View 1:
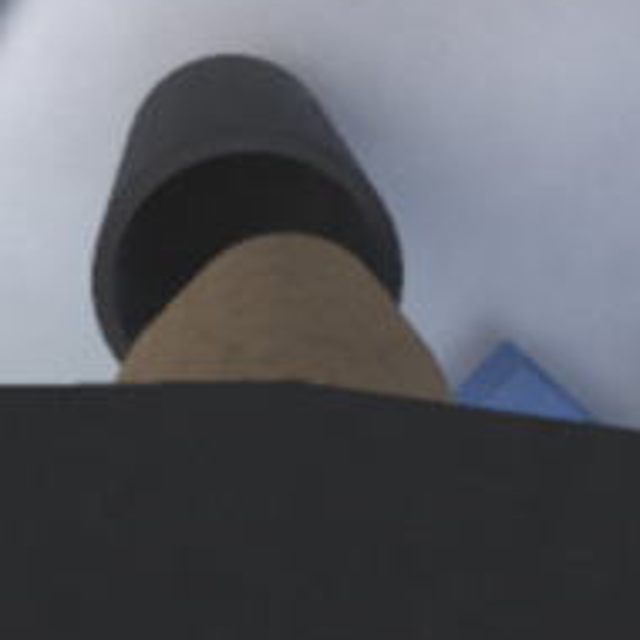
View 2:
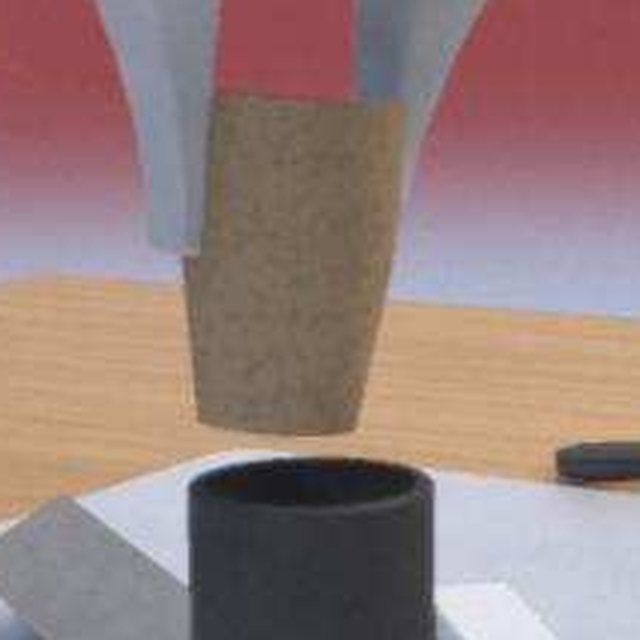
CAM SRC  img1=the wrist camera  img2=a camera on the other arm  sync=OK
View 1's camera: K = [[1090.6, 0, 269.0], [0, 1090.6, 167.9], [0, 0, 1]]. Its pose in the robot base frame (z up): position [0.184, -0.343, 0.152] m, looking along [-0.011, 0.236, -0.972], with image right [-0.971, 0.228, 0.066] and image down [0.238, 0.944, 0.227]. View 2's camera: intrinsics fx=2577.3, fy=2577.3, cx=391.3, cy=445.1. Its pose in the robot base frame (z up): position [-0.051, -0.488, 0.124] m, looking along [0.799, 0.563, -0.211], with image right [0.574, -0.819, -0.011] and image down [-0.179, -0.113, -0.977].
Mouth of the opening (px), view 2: [310, 482]
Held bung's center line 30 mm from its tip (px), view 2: [292, 169]
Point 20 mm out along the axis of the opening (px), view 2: [307, 315]
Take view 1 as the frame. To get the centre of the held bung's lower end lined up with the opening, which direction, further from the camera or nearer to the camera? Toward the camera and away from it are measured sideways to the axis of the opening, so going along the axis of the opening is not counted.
Nearer
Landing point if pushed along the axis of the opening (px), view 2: [278, 482]
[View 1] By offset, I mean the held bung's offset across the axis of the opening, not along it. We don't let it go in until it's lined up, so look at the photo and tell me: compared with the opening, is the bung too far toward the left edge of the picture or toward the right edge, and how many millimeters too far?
Toward the right edge, 3 mm
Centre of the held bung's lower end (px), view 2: [277, 424]
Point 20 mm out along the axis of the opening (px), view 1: [261, 370]
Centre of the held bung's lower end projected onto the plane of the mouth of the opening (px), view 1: [280, 307]
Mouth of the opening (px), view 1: [249, 283]
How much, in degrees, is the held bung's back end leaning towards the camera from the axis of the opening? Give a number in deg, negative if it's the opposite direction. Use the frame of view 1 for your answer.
1
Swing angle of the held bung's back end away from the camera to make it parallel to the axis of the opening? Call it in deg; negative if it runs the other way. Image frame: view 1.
1
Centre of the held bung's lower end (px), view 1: [287, 335]
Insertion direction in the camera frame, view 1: [-0.07, -0.23, 0.97]
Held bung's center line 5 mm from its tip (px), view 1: [285, 358]
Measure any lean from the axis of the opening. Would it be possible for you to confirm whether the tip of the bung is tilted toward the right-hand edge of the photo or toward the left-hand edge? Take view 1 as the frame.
It is tilted toward the right-hand edge.
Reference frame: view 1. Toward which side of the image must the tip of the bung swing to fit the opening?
Left
